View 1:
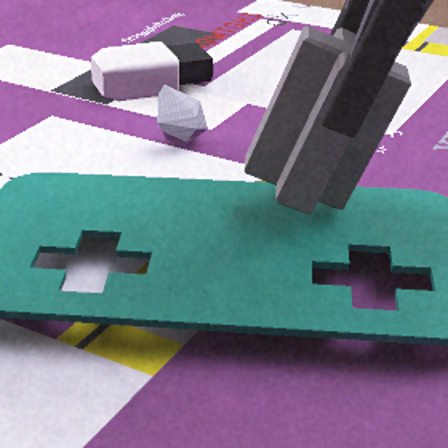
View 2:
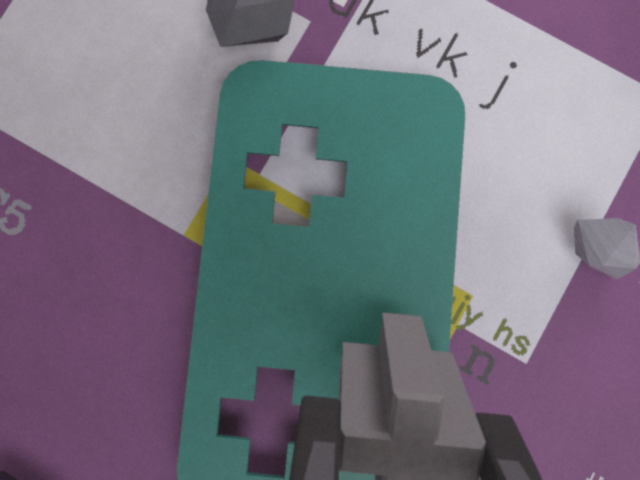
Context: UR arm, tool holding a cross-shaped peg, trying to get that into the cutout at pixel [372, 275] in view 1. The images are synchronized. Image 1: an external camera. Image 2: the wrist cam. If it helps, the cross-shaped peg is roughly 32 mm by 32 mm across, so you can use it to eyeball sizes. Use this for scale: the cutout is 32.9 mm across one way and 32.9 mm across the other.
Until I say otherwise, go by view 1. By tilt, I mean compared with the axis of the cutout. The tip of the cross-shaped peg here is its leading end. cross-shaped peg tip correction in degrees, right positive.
20.1
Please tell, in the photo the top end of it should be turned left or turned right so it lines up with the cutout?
left
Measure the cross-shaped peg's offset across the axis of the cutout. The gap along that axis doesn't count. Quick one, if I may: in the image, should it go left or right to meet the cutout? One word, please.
right
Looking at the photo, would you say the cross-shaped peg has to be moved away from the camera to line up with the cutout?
No
